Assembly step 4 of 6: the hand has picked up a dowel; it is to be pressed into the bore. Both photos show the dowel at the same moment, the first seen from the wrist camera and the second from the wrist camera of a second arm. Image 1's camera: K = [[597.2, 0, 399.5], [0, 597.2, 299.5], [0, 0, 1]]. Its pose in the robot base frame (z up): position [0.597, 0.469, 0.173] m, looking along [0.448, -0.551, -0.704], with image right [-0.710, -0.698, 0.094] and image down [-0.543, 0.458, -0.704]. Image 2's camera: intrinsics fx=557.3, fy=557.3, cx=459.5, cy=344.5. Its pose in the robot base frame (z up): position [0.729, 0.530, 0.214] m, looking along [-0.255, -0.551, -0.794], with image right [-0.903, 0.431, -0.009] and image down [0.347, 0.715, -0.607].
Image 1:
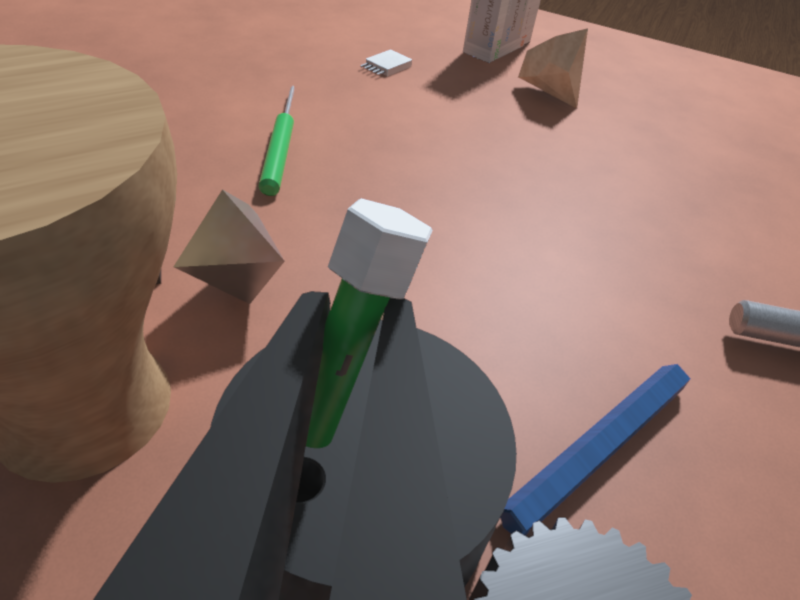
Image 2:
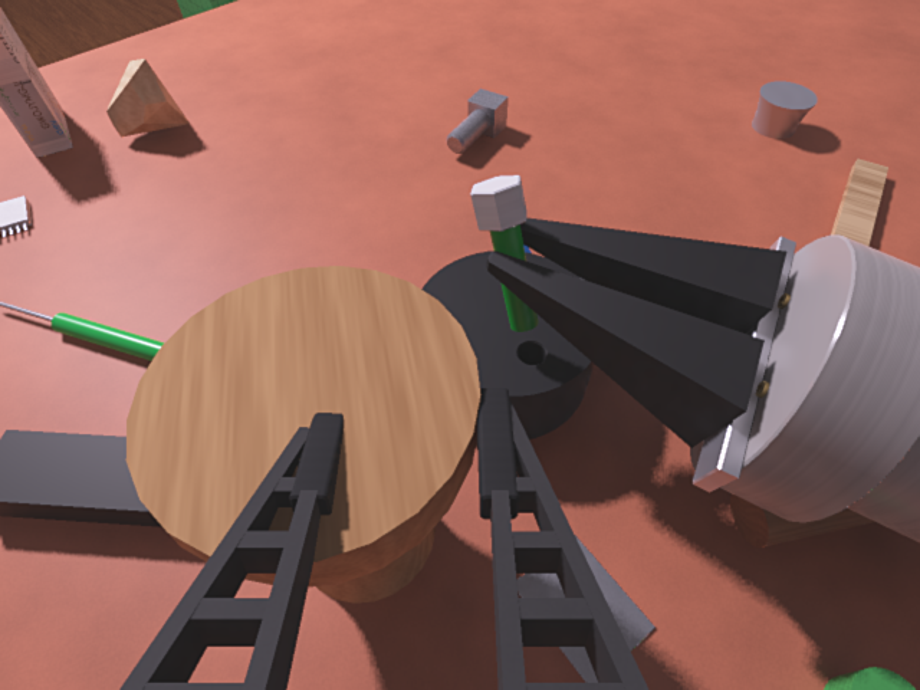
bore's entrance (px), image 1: (300, 479)
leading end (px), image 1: (310, 432)
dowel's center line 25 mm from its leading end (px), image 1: (346, 337)
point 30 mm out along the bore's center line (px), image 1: (296, 403)
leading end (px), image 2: (524, 324)
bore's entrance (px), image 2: (532, 352)
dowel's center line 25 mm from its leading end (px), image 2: (511, 261)
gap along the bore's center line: 12.6 mm
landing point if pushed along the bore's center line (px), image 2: (521, 345)
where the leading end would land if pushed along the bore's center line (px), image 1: (311, 462)
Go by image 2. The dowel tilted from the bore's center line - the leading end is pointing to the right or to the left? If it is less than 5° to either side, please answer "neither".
right
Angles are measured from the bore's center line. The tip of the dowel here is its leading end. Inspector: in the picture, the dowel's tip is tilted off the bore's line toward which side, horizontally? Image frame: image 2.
Right
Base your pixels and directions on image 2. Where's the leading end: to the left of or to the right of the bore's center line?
left
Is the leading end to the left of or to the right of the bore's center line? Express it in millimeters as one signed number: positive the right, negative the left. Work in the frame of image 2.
-4.2
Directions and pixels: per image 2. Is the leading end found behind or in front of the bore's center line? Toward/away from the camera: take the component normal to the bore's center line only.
behind
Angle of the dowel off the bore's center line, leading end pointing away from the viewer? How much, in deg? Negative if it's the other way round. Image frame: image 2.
-20
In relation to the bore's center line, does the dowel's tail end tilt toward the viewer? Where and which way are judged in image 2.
no
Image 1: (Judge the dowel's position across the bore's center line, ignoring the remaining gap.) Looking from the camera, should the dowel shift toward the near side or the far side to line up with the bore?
Near side
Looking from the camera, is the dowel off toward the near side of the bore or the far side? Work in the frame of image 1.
Far side
